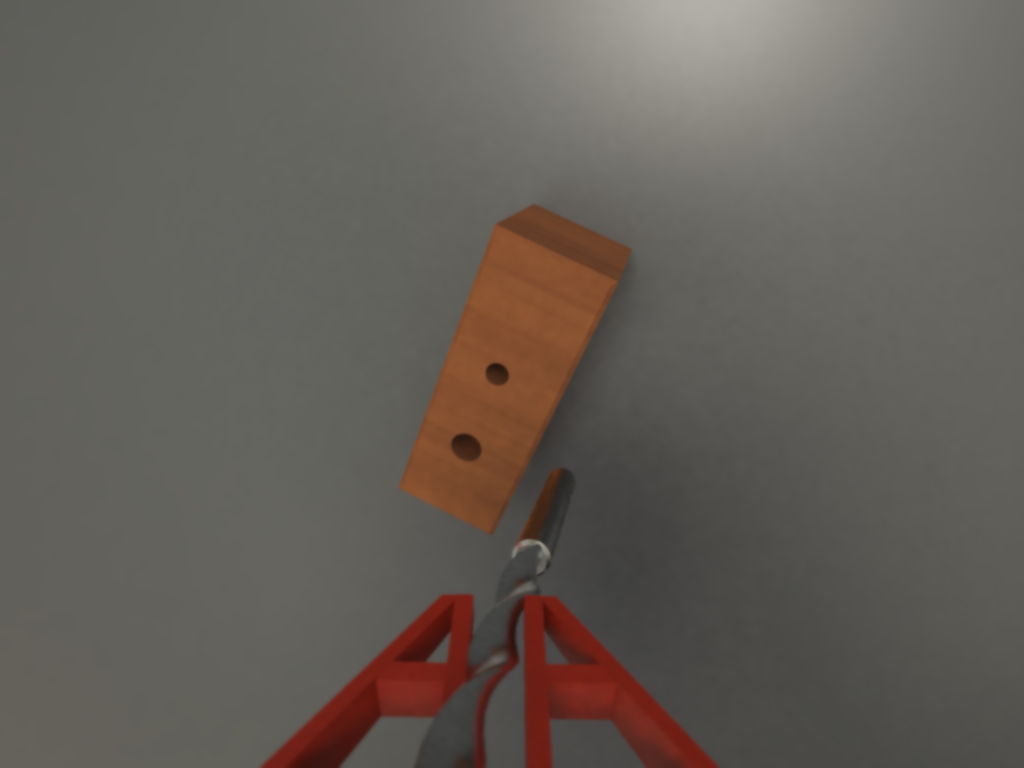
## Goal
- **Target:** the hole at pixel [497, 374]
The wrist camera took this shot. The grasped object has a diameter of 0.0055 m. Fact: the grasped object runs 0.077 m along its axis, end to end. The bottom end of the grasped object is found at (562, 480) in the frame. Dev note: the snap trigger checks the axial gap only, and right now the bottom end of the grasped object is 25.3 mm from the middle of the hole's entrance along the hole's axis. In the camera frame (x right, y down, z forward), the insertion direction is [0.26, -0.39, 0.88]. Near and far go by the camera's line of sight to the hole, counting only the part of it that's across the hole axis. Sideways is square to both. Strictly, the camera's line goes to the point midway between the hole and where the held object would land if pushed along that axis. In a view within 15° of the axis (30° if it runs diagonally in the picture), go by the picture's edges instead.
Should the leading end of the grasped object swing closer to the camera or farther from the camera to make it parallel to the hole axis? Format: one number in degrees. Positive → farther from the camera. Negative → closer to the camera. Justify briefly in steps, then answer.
If it were straight, the grasped object would be seen about 34° from end-on
It's seen about 20° from end-on
Its rear end leans 34 - 20 = 14° closer to the camera, so its leading end points farther from the camera
=> -14

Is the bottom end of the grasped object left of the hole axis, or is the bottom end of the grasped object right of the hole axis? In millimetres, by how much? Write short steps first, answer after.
Leading end at (562, 480), hole at (497, 374)
Gap along the axis ≈ 25.3 mm
Pushed straight in, it lands at (581, 422)
Its miss has a component of 97.4 px right
Scale that way ≈ 4.26 px/mm
Offset = 97.4 / 4.26 = 22.9 mm
=> Right, 22.9 mm

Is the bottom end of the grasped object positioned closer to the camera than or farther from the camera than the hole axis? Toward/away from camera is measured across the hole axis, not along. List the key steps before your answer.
Leading end at (562, 480), hole at (497, 374)
Gap along the axis ≈ 25.3 mm
Pushed straight in, it lands at (581, 422)
Its miss has a component of 3.5 px farther from the camera
Scale that way ≈ 3.76 px/mm
Offset = 3.5 / 3.76 = 0.9 mm
=> Farther
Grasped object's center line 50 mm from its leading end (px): (507, 619)
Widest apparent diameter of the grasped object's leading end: 23 px
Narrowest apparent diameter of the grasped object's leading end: 21 px
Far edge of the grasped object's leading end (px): (556, 489)
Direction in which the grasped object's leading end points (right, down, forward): [0.21, -0.16, 0.97]
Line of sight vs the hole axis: 28°
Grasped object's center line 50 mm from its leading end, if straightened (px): (486, 703)
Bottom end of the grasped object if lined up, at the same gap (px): (461, 422)
